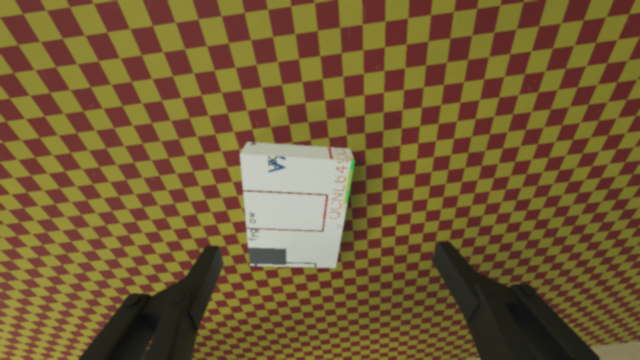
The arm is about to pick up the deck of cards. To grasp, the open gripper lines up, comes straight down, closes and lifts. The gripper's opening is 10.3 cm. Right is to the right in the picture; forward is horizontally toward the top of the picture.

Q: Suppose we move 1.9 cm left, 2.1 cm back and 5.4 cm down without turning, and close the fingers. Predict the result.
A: It's held firmly, and lifts cleanly.
